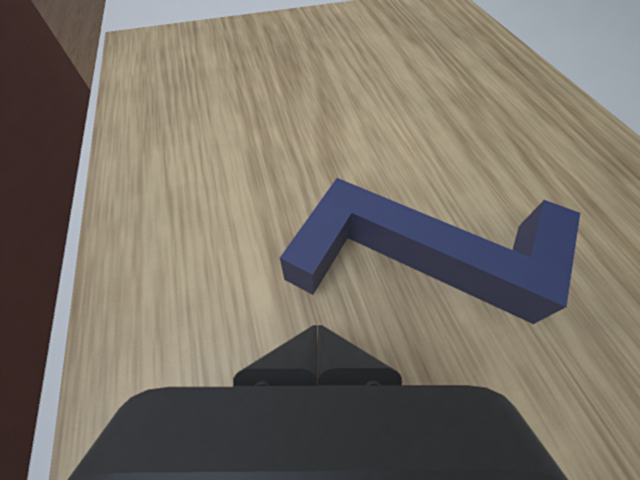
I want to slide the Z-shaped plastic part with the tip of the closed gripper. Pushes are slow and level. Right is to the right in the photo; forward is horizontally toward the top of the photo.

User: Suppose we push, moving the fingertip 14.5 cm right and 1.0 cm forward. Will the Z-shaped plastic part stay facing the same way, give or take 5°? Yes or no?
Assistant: Yes

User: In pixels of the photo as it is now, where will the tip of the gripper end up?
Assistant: (609, 314)
